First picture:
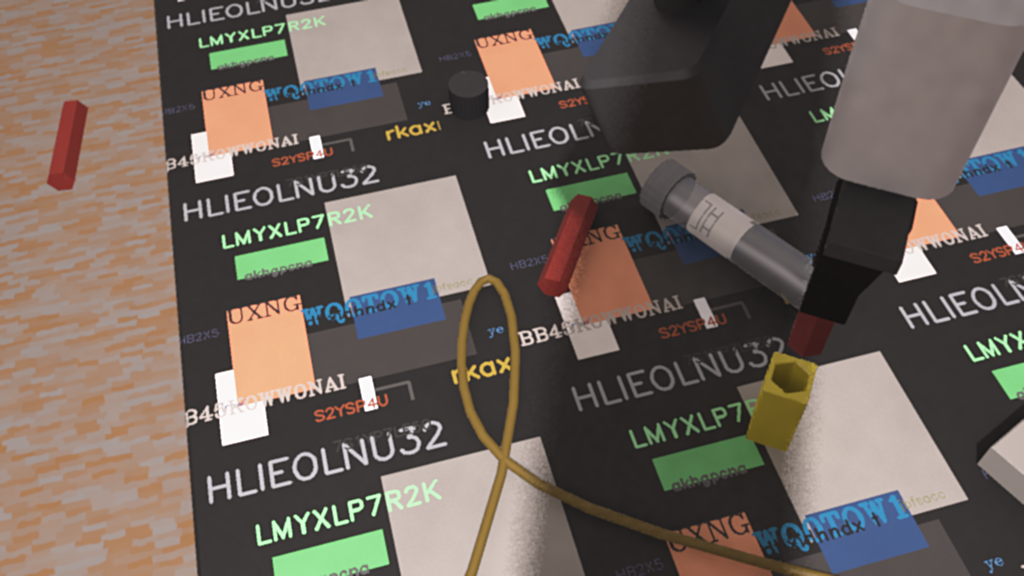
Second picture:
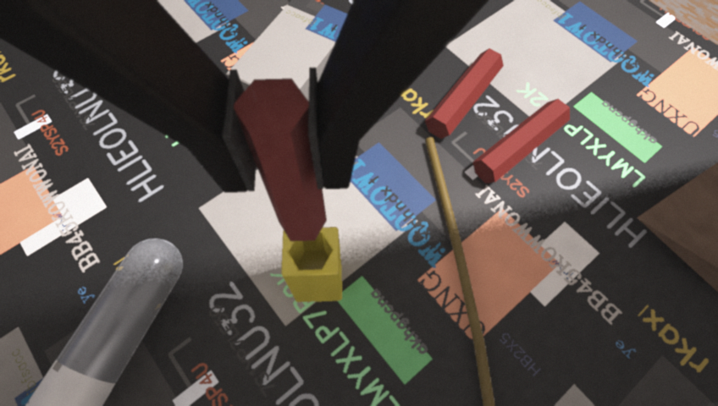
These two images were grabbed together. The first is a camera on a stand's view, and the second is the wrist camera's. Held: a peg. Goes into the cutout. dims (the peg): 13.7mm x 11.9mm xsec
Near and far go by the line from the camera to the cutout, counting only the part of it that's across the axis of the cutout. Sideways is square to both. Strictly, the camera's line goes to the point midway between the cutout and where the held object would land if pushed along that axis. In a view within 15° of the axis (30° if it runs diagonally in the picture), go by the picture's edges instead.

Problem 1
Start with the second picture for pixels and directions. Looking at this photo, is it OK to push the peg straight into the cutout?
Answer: Yes. It's lined up and straight, so push it straight in.
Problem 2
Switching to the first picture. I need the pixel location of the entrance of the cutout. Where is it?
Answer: [790, 376]
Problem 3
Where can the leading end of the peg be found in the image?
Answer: [806, 342]
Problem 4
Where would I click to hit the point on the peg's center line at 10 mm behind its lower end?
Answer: [812, 326]
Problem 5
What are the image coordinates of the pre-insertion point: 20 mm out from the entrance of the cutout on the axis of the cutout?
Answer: [802, 347]
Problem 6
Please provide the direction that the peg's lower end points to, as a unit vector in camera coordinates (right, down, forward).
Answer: [0.02, 0.60, 0.80]
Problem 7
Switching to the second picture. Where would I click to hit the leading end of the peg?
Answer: [302, 221]
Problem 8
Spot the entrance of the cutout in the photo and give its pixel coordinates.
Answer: [310, 250]
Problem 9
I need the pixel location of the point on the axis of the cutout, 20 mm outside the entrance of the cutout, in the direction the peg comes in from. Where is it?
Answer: [304, 228]
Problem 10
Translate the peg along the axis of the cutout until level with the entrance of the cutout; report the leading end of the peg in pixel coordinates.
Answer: [310, 249]
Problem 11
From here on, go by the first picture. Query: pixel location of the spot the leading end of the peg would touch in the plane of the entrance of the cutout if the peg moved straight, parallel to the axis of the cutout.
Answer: [792, 377]
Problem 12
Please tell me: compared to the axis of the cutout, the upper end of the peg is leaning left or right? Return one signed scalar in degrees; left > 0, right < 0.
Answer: 0
